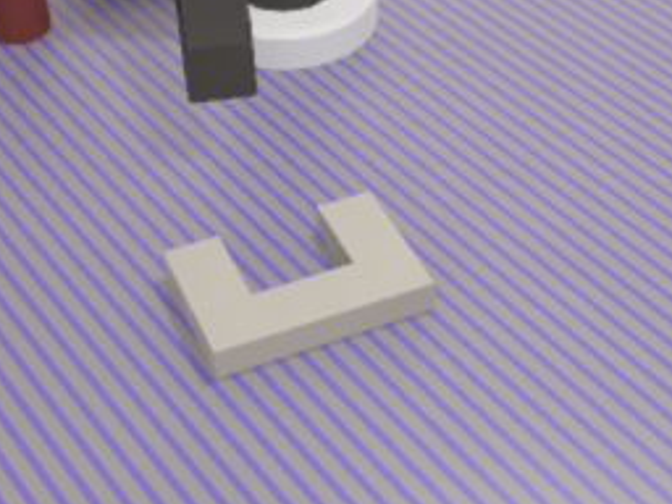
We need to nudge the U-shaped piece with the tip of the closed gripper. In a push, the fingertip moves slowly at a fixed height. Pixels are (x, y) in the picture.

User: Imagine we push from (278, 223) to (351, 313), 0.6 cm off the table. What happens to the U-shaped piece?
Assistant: It slides, and turns clockwise by about 15° (seen from above).
